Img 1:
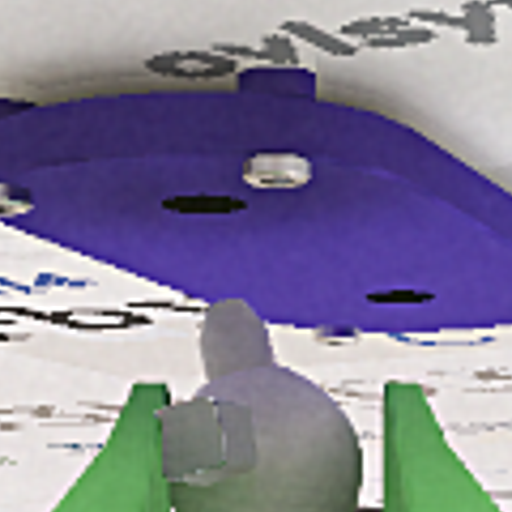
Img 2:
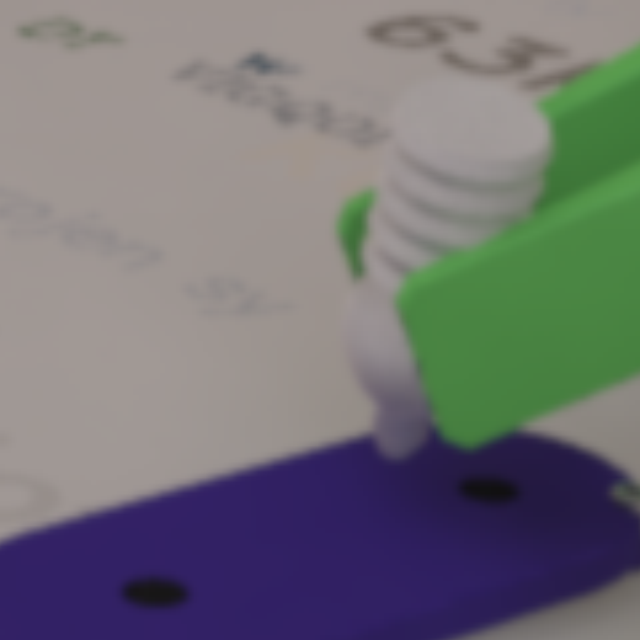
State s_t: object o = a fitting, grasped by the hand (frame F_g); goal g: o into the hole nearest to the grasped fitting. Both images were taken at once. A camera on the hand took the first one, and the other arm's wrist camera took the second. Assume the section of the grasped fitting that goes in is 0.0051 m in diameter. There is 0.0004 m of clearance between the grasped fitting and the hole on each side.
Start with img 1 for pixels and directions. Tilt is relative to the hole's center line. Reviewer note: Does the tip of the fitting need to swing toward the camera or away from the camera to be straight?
The tip needs to swing 3.8° toward the camera.
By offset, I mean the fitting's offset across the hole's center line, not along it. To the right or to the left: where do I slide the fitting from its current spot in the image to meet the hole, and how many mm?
To the left, 1.5 mm
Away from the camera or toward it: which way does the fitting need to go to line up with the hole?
toward
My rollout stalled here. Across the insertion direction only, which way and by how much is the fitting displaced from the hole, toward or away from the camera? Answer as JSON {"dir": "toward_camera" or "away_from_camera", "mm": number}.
{"dir": "away_from_camera", "mm": 9.7}
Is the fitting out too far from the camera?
Yes
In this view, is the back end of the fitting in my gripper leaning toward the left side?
No
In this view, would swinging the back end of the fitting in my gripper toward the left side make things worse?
No
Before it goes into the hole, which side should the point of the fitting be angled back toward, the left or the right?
It should be angled back toward the right.
